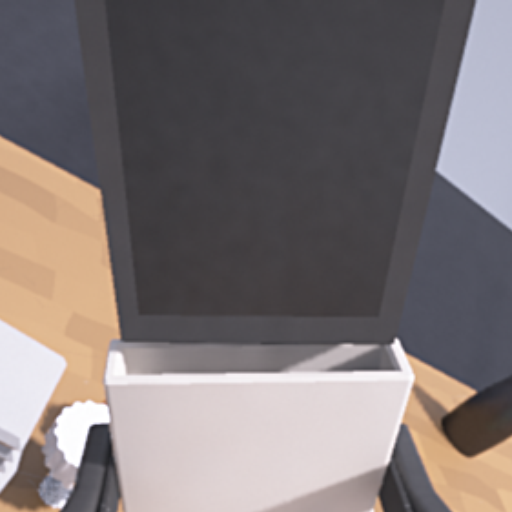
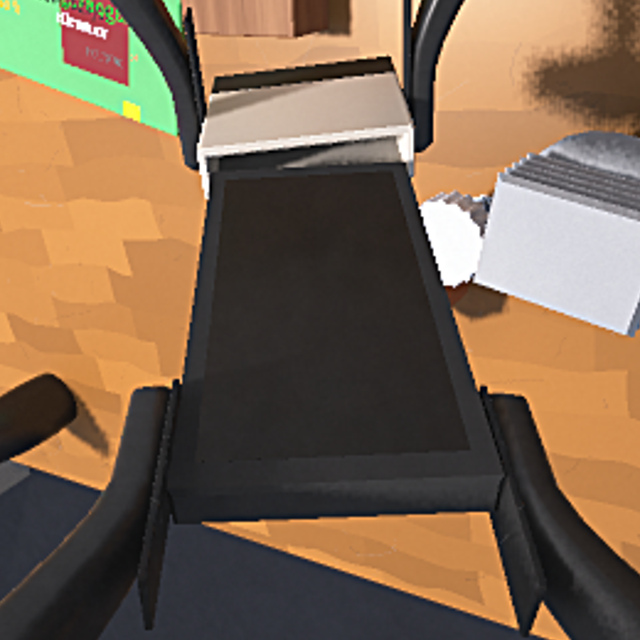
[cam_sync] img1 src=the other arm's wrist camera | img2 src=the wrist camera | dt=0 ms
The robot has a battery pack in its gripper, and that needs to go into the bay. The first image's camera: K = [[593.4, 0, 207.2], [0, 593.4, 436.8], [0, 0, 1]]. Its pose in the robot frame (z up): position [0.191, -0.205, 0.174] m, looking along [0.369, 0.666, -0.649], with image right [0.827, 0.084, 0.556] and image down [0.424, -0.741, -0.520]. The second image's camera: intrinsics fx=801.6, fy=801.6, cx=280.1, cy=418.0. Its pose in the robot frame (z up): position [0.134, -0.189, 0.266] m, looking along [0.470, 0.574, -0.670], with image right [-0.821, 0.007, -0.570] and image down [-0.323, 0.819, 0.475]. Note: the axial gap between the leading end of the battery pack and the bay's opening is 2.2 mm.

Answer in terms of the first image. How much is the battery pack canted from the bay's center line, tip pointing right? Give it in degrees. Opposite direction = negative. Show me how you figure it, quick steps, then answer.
Tip at [255, 334]
30 mm back along its center line: [266, 109]
If it were straight, that would be at [271, 109]
The difference has a component of 4.7 px left
At about 8.9 px/mm, that's 4.7 / 8.9 = 0.5 mm
Its tail end leans asin(0.5 / 30) = 1° that way, so its tip points right
Final answer: 1
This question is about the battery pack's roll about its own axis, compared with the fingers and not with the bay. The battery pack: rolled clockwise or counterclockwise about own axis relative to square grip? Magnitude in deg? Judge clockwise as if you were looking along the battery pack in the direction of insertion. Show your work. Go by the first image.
Across its tip, its midline runs from [128, 333] to [385, 336]
Square in the fingers, that would run from [130, 328] to [386, 341]
So it's rolled about 4° counterclockwise
Final answer: Counterclockwise, 4°
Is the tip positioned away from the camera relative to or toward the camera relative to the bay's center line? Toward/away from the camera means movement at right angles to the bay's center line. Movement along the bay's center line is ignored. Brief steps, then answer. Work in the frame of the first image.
The first image: tip at [255, 334], bay at [256, 356]
The second image: tip at [308, 179], bay at [306, 164]
Let g be the gap along the axis, d the offset away from the first image's camera, and s the offset to the right in the first image
s ≈ -0.3 mm
In the first image it looks 3.2 mm out along the axis: 0.81 g + 0.58 d = 3.2
In the second image it looks 3.0 mm out along the axis: 0.37 g + 0.93 d - 0.06 s = 3.0
Solving: g = 2.3 mm, d = 2.3 mm
Final answer: Away
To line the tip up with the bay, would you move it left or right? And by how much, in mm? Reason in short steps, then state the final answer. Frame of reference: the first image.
Tip at [255, 334], bay at [256, 356]
Gap along the axis ≈ 2.2 mm
Pushed straight in, it lands at [255, 347]
Its miss has a component of 2.0 px left
Scale that way ≈ 6.75 px/mm
Offset = 2.0 / 6.75 = 0.3 mm
Final answer: Right, 0.3 mm
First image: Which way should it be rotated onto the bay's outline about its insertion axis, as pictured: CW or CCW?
CCW
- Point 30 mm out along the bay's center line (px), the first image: [272, 137]
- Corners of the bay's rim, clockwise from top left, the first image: [122, 344], [385, 341], [397, 368], [118, 372]
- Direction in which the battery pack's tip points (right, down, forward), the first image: [0.01, 0.73, 0.68]
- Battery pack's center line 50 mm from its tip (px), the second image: [319, 311]
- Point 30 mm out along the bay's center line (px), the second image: [309, 230]
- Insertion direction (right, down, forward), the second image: [0.01, -0.64, 0.77]
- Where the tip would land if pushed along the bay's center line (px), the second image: [308, 175]
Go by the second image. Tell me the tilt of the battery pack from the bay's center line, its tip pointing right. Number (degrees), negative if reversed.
-1
